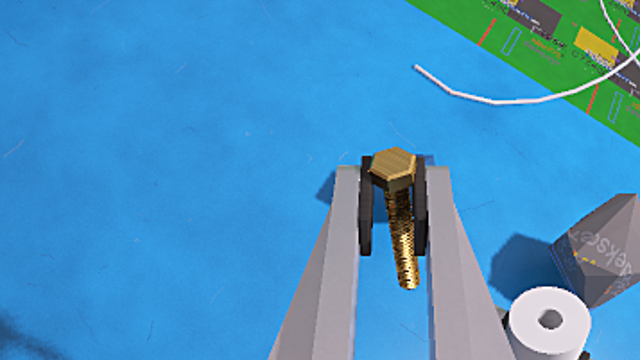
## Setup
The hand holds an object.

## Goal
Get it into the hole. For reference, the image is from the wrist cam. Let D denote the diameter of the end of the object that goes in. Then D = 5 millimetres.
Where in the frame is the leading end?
(409, 281)
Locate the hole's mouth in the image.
(550, 318)
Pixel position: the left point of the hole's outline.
(537, 317)
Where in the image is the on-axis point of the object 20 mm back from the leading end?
(401, 224)
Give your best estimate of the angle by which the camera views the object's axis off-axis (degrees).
35
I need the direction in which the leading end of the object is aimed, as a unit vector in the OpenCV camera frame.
[0.11, 0.82, 0.57]
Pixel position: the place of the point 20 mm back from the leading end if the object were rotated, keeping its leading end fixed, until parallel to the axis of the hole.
(409, 220)
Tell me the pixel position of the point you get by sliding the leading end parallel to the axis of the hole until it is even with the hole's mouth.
(409, 286)
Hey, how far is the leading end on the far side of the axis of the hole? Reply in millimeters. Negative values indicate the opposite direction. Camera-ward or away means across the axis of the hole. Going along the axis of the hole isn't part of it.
4
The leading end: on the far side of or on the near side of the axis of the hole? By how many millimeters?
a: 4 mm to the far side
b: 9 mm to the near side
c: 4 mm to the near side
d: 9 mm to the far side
a
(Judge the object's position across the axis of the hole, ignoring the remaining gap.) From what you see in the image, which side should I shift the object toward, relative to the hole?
The right
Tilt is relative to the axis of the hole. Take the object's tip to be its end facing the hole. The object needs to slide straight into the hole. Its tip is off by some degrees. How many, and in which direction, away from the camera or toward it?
4 degrees, away from the camera.
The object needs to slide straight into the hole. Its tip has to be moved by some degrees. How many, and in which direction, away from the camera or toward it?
4 degrees, toward the camera.
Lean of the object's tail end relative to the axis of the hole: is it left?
Yes
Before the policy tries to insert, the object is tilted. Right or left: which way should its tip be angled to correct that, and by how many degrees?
Left, 4 degrees
